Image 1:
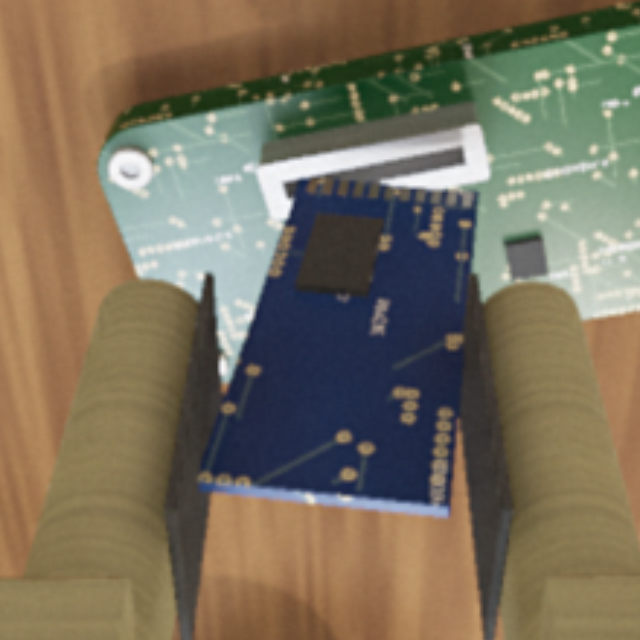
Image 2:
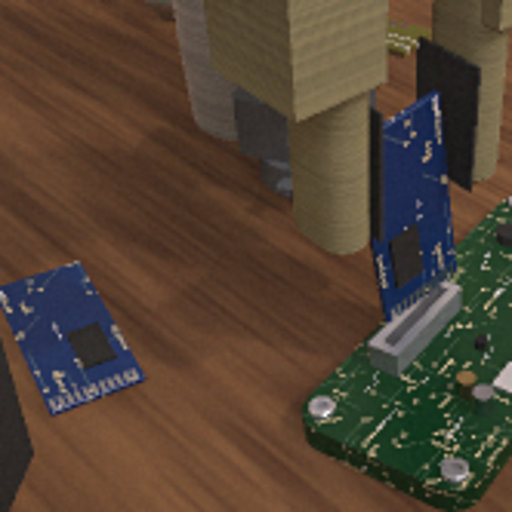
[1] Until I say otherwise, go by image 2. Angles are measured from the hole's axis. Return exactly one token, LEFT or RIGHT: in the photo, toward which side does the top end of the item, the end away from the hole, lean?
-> LEFT

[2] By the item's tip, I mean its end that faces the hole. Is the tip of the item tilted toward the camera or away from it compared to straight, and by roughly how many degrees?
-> Away from the camera, 6.1°

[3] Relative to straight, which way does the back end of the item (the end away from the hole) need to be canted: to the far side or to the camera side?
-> Far side

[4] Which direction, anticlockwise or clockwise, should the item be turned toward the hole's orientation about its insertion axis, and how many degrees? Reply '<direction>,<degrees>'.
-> anticlockwise,13.8

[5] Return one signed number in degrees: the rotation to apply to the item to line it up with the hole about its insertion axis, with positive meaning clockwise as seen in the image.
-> -13.8

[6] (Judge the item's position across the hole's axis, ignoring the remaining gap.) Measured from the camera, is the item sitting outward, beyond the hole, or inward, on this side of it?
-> Outward

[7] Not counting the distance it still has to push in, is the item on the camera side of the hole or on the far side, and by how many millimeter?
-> On the far side, 1.6 mm.

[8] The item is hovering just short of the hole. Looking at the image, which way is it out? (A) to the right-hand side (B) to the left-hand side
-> A

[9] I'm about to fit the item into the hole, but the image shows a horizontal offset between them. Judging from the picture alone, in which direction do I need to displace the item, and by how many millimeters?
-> Left, 1.2 mm.
